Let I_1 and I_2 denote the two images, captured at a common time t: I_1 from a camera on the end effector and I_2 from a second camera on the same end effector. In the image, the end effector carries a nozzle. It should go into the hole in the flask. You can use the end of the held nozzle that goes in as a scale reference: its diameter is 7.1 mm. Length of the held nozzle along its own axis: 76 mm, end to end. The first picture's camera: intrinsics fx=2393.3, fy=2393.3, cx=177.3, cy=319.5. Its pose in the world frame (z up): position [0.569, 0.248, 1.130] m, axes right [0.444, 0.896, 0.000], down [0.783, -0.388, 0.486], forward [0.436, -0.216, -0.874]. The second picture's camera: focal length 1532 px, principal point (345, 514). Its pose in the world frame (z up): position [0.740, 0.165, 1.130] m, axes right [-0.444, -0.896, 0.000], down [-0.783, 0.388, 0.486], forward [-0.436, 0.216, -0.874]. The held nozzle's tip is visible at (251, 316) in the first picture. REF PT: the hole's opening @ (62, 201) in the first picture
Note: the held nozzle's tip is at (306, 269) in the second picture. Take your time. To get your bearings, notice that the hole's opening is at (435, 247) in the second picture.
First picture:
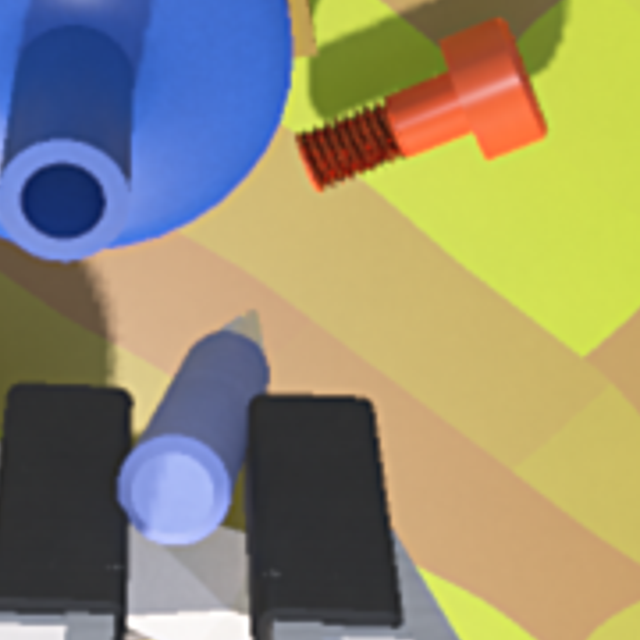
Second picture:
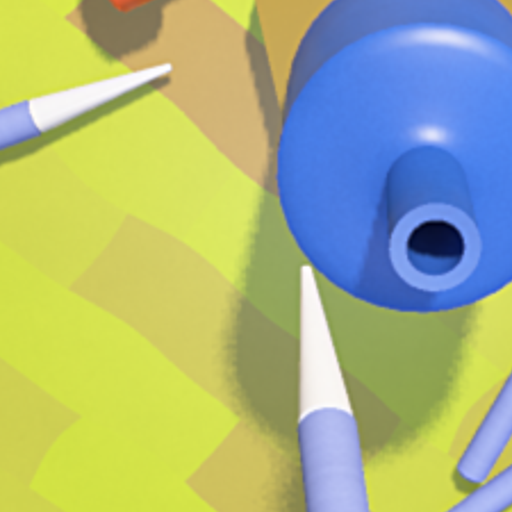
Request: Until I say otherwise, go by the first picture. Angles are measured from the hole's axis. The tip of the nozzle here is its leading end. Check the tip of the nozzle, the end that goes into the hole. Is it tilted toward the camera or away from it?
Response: Away from it
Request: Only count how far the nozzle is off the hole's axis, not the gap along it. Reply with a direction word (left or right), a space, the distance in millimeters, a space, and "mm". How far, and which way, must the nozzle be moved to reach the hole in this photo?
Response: left 19.5 mm
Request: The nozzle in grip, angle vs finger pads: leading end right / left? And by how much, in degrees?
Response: 6.7 degrees right
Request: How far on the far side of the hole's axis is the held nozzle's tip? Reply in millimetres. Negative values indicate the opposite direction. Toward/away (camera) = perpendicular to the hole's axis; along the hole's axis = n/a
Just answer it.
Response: 2.9
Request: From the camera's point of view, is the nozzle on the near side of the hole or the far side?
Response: The far side.
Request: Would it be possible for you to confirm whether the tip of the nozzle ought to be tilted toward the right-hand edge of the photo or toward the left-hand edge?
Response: It ought to be tilted toward the left-hand edge.
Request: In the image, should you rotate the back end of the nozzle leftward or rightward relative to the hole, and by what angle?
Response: Rightward, 6.2°
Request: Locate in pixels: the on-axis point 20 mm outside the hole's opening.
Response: (54, 291)
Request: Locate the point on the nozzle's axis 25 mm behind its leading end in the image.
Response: (231, 361)
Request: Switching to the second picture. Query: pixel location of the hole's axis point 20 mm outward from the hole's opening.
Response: (442, 294)
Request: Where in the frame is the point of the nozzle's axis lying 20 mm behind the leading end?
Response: (318, 366)
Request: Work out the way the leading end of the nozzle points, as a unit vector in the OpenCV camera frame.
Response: [-0.10, -0.75, 0.65]
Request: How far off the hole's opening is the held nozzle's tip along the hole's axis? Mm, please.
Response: 18.9 mm
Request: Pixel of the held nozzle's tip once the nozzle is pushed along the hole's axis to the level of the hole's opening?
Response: (309, 226)
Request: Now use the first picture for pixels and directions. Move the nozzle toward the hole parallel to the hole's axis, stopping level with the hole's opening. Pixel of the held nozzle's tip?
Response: (247, 229)
